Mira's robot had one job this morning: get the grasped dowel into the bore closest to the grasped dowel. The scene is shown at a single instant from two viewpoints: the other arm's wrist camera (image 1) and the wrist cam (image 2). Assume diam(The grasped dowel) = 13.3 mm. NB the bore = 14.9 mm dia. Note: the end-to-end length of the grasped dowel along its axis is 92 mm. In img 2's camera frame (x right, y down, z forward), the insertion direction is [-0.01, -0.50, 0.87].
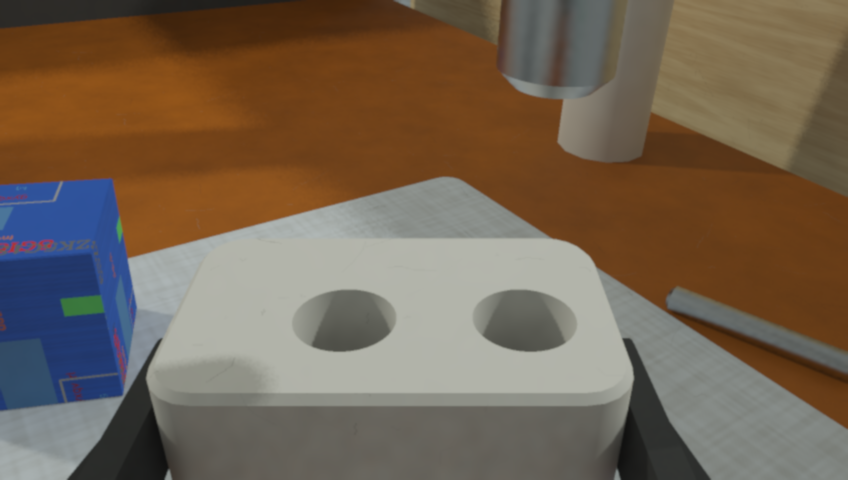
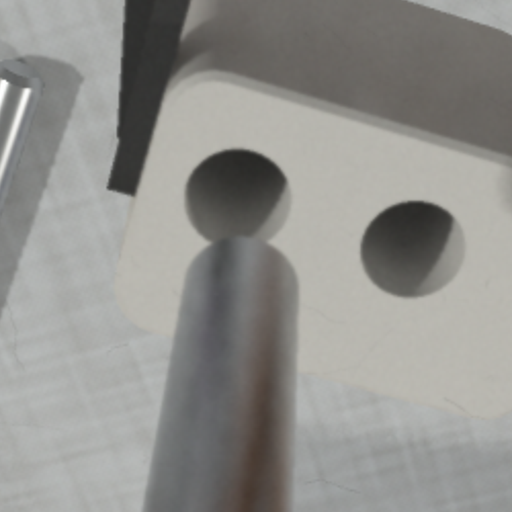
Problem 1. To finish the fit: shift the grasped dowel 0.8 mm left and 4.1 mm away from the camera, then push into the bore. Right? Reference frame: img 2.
No. Tilt the grasped dowel's tail end 2 deg right, pivoting on its tip. Then make that move, and guide it straight in.
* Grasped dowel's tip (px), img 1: x=553, y=85
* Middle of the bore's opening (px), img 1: x=524, y=318
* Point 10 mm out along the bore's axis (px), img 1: x=529, y=259
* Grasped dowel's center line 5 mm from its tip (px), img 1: x=558, y=41
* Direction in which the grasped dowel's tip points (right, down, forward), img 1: [-0.03, 0.86, 0.50]
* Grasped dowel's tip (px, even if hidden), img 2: x=242, y=282
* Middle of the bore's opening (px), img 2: x=237, y=200
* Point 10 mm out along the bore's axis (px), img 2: x=236, y=228
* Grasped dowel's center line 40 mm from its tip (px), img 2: x=223, y=463
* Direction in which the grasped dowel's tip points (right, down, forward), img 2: [0.02, -0.50, 0.87]
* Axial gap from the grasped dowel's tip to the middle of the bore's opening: 35.9 mm
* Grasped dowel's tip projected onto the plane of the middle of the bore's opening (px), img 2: x=244, y=172
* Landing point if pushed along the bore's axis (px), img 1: x=529, y=336
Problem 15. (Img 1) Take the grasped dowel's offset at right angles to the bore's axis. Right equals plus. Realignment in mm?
-1.0 mm
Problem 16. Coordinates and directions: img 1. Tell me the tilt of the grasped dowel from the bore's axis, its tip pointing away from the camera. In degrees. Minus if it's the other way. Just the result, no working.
-1
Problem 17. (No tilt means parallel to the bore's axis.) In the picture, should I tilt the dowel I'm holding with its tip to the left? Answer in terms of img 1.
No
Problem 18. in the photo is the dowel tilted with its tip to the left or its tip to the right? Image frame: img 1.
left
